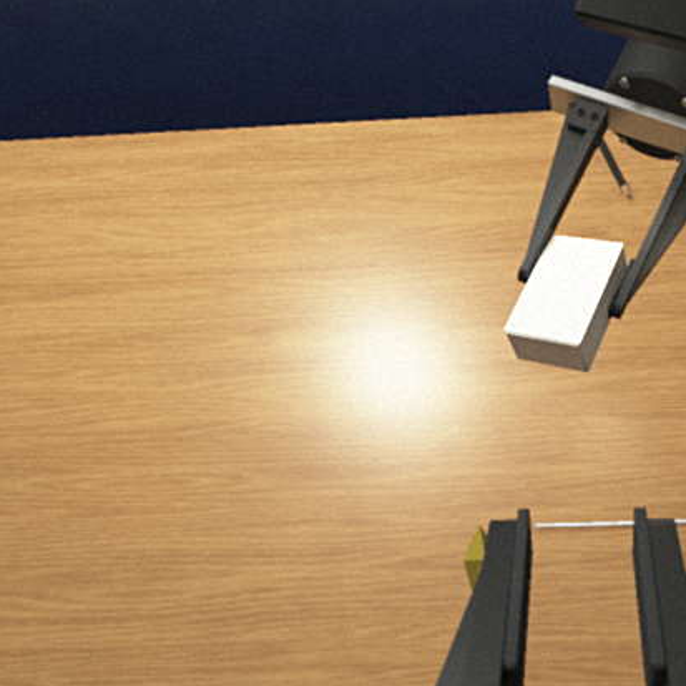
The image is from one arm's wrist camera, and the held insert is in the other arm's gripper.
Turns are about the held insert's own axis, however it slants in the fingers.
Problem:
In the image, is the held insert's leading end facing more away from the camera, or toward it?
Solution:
Toward

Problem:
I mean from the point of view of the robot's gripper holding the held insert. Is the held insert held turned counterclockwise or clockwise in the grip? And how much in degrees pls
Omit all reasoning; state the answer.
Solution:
14° clockwise

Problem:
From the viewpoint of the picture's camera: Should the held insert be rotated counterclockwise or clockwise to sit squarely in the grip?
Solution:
Clockwise

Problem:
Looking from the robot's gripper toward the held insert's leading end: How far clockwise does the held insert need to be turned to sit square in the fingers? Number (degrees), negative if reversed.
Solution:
-14
